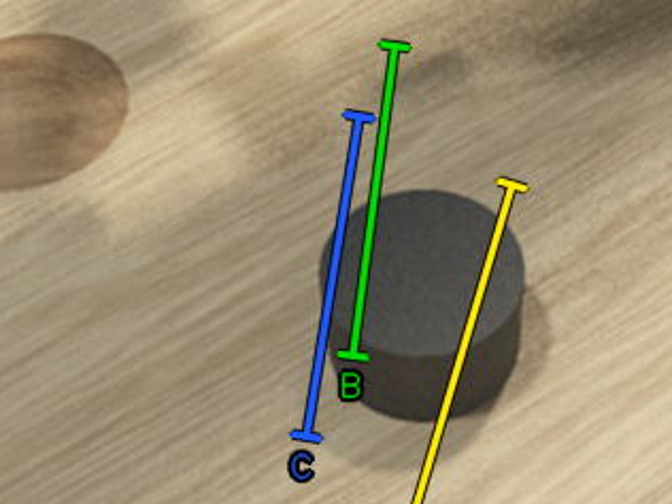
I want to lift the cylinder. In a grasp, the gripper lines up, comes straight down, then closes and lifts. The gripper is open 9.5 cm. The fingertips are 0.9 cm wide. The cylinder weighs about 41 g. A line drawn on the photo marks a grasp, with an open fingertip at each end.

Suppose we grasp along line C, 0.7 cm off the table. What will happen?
A finger catches its edge, and pushes it aside.
